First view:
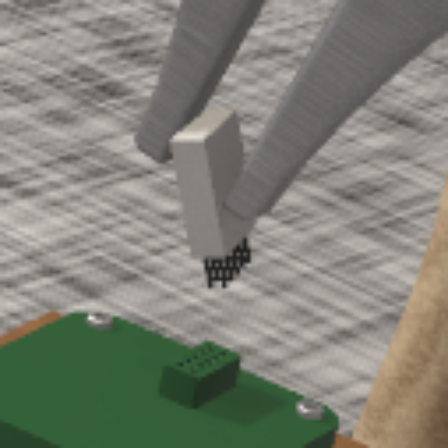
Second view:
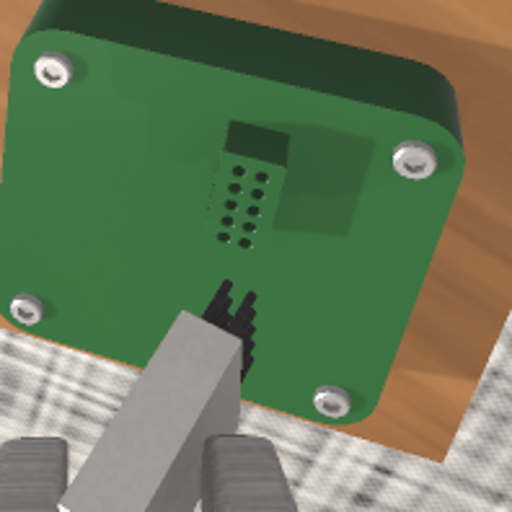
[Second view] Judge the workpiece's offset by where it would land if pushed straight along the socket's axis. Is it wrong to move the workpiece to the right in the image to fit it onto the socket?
Yes
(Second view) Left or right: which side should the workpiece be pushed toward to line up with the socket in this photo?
left
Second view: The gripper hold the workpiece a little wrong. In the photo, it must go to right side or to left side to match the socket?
Left side
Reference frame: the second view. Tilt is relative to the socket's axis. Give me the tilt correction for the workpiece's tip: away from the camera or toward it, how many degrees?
Away from the camera, 9°
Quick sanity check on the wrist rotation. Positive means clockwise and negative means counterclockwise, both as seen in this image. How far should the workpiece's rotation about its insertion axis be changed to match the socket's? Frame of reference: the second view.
7°
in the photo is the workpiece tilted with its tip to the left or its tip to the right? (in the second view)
right
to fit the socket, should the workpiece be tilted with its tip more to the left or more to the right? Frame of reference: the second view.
left
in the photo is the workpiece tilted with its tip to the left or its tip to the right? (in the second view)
right
